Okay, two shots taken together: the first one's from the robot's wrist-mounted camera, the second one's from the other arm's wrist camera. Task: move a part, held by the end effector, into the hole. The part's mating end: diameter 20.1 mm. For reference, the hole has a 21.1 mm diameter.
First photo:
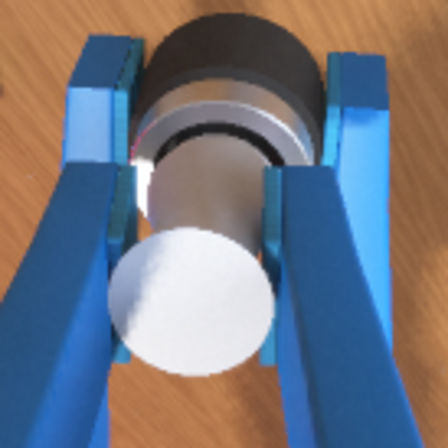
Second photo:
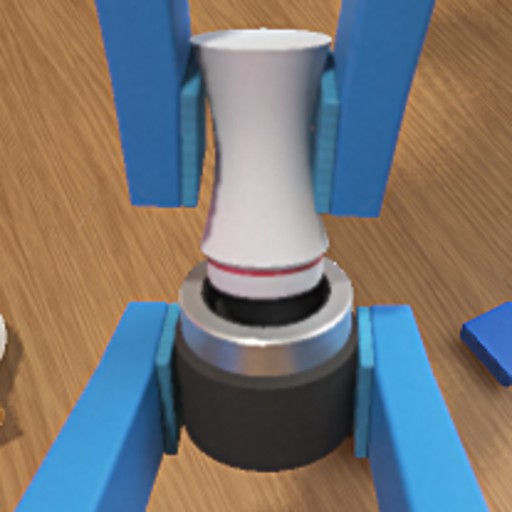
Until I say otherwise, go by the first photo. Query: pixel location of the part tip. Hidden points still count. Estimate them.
(218, 189)
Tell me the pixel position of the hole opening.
(220, 180)
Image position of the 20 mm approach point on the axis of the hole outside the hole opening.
(208, 253)
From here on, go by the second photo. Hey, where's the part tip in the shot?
(265, 276)
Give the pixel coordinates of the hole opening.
(266, 288)
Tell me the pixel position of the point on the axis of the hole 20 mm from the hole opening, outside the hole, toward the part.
(264, 188)
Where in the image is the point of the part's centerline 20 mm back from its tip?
(263, 165)
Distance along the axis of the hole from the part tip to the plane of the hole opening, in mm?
3 mm
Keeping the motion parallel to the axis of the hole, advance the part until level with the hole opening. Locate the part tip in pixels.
(265, 288)
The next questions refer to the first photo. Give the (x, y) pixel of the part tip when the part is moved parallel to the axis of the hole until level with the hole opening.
(219, 180)
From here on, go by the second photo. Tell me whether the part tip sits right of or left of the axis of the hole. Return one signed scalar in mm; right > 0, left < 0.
0
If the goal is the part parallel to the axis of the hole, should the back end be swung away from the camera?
no
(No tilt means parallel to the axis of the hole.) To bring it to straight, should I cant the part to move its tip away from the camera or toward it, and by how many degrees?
Tip away from the camera, 12°
